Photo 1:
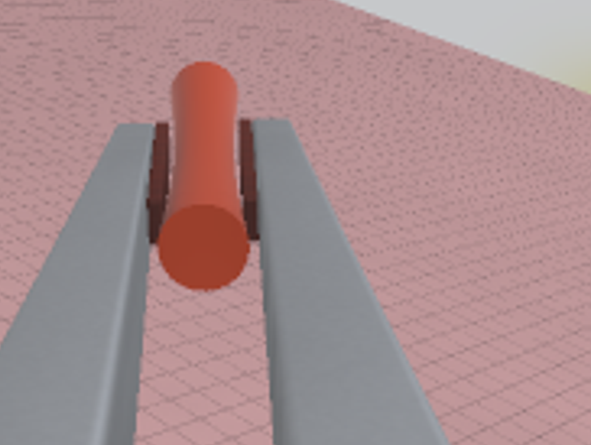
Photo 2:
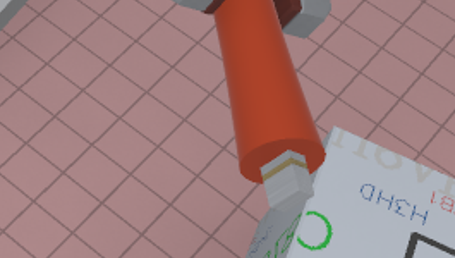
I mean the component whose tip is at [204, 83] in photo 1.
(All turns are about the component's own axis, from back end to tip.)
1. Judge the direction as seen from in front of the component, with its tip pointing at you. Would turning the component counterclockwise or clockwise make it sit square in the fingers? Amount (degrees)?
counterclockwise, 9 degrees
